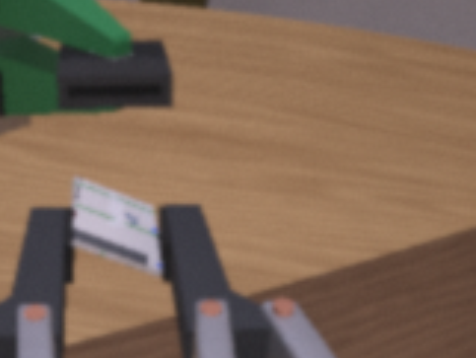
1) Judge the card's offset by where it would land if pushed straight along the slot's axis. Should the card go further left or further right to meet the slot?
right
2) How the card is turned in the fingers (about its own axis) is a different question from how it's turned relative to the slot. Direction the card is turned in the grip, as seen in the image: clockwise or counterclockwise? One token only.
clockwise
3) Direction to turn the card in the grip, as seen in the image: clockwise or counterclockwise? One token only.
counterclockwise
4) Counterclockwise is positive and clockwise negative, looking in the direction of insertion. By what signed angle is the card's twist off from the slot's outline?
-25°
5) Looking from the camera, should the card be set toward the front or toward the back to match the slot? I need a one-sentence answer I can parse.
It should be set toward the front.
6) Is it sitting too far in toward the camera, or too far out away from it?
Too far out away from it
